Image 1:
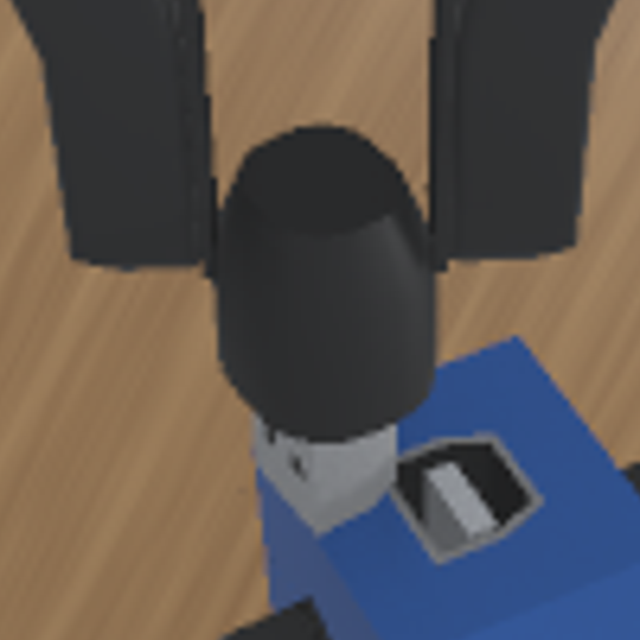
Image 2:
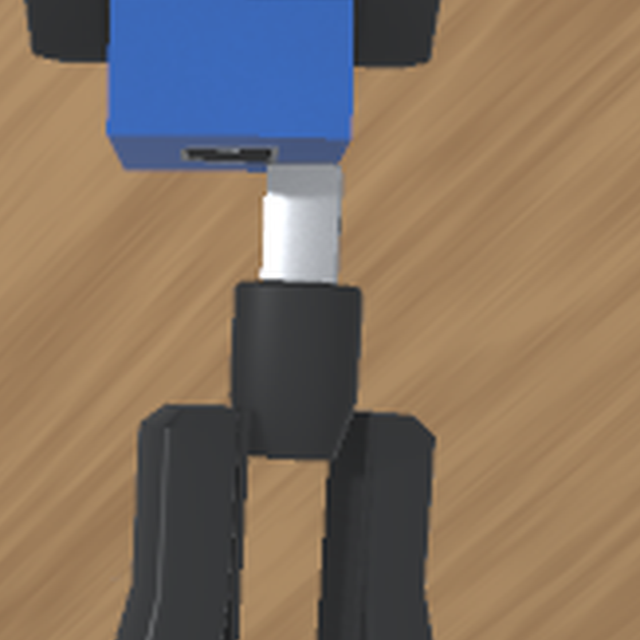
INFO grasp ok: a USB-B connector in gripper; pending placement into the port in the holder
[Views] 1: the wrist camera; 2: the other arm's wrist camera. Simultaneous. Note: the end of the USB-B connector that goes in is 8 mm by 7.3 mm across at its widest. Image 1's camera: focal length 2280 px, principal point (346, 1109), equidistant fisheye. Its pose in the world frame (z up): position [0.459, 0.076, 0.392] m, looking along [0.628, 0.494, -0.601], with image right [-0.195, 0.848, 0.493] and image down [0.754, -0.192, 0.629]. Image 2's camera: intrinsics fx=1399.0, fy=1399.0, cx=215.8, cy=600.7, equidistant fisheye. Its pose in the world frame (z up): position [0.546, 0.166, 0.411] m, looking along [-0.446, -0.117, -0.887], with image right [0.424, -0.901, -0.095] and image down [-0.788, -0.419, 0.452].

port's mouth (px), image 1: (461, 491)
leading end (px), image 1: (329, 479)
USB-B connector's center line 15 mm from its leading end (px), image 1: (326, 336)
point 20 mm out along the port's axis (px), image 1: (463, 302)
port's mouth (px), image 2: (228, 155)
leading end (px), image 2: (306, 167)
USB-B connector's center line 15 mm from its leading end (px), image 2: (298, 314)
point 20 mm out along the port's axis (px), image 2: (224, 359)
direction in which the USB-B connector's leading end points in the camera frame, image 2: [0.05, -0.98, -0.18]
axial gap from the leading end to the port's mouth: 0.0 cm
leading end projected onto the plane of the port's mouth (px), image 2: (306, 164)
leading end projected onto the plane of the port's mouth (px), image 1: (330, 482)

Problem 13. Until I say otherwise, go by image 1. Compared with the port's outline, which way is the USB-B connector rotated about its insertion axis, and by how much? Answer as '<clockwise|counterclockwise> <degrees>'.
counterclockwise 6

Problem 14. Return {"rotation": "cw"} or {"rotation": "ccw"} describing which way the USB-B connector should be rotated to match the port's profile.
{"rotation": "cw"}

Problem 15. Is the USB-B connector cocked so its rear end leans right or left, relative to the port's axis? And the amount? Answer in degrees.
right, 1°

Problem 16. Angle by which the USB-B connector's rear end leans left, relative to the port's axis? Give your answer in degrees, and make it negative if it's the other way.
-1

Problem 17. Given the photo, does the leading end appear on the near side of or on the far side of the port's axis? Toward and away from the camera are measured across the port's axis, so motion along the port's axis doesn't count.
far side

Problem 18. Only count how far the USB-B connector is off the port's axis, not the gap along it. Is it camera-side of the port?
No.
